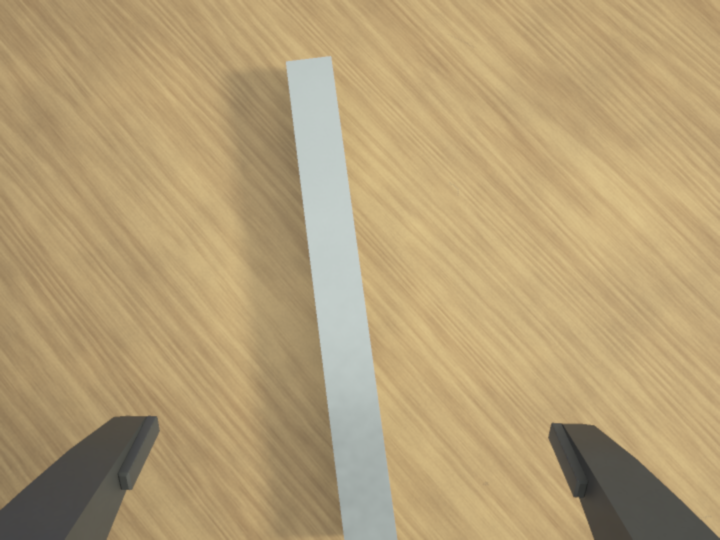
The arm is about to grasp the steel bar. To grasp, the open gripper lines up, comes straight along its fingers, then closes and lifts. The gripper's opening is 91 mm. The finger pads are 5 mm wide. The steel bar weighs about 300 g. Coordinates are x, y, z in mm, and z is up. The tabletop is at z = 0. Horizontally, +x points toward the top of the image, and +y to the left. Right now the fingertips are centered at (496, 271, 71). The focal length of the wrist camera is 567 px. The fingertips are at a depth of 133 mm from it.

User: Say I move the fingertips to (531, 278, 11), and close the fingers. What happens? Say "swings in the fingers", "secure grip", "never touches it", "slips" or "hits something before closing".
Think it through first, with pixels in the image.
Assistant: Open fingertips: (206, 302) and (467, 306)
Their height above the table: 11 mm
Way in: clear.
The fingers overlap it by 5 mm from their tips.
Width at the pads: 17 mm
Once gripped, the pads press on it about 10° from head-on.
Weight: about 300 g
Center of mass: (338, 286)
The pads can hold that.
Answer: secure grip
